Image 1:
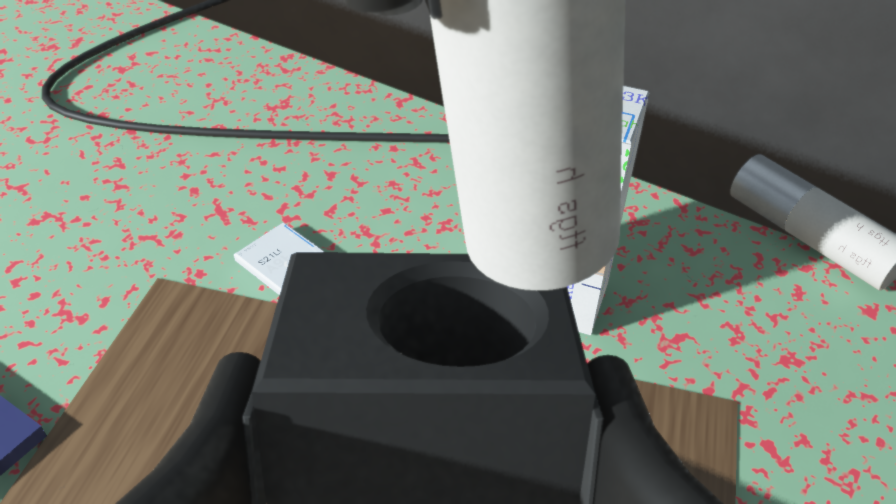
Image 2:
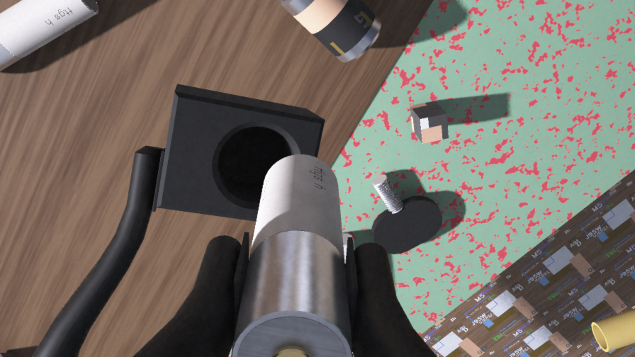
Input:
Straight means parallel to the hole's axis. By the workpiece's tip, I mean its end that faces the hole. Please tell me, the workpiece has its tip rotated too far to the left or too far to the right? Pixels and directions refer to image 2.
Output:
Too far to the right.
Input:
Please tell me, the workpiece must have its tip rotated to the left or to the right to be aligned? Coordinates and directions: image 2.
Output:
To the left.
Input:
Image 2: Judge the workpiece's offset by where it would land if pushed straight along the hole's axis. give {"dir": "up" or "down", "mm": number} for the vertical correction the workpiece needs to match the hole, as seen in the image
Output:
{"dir": "up", "mm": 4.0}
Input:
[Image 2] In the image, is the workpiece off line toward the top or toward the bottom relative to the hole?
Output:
Toward the bottom
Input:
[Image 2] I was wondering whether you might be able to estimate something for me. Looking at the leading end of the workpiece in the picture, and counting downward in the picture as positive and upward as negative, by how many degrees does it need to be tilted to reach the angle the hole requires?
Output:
+11°
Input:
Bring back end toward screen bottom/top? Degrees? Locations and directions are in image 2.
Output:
Toward screen top, 11°
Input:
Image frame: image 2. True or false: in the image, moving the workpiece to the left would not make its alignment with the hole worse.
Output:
True
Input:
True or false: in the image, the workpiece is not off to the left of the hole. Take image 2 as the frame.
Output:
True
